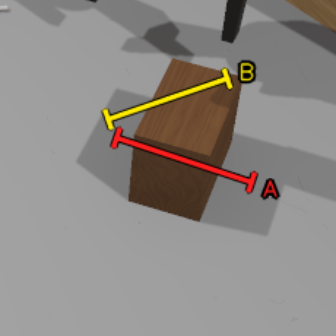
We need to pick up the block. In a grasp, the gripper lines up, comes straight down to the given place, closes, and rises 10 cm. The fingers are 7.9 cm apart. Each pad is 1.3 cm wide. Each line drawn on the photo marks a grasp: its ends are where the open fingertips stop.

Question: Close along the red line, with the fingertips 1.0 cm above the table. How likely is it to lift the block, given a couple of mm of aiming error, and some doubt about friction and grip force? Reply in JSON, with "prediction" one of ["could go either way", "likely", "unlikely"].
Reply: {"prediction": "likely"}
